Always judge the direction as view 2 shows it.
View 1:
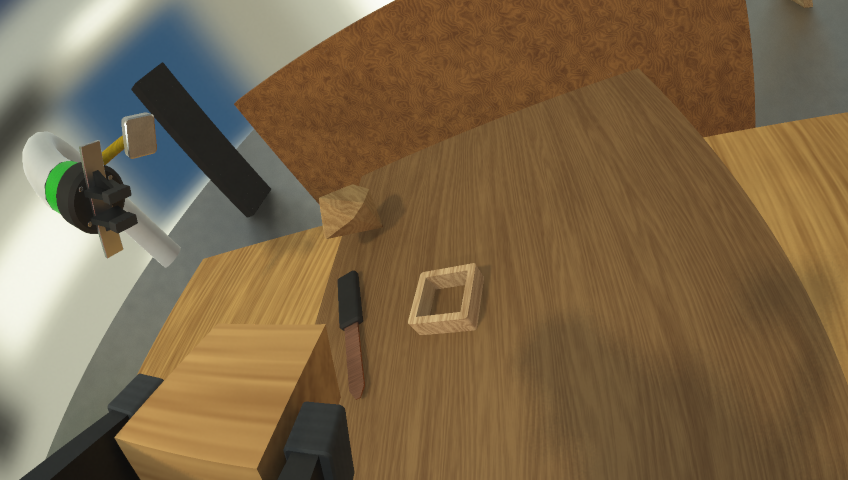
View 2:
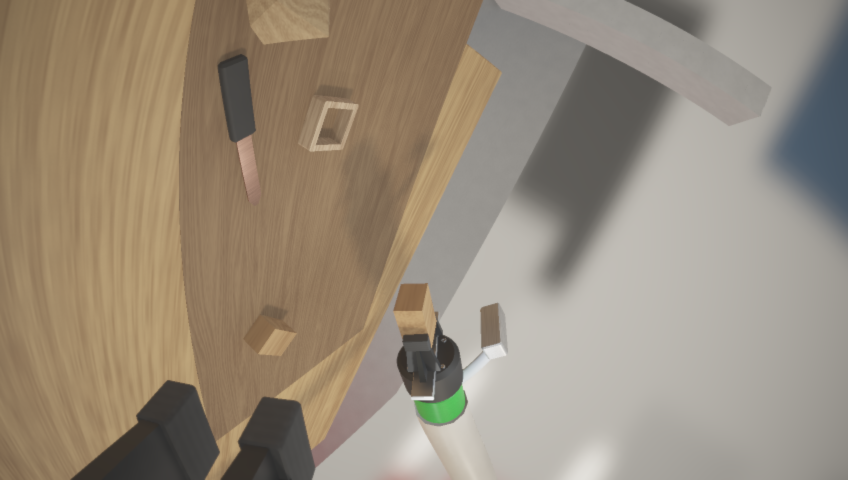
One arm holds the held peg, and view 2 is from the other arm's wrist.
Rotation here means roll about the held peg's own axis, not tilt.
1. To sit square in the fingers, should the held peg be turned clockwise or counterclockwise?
Counterclockwise

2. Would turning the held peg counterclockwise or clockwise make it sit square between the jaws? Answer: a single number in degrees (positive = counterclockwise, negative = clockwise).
4
